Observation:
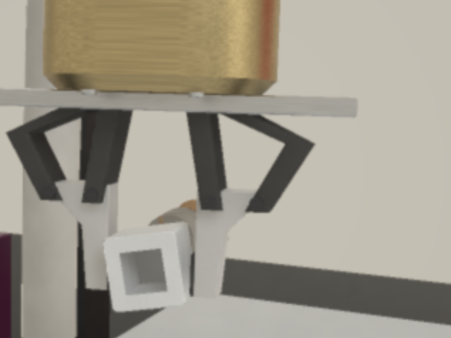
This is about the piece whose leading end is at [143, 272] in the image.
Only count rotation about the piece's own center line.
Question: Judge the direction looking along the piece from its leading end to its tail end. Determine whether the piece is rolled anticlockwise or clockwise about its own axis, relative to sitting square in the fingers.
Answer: Anticlockwise

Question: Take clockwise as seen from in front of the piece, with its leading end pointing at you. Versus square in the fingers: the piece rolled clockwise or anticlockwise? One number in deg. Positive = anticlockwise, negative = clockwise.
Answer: 10

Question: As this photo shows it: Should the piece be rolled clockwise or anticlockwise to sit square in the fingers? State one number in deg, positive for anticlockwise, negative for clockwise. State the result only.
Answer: -10
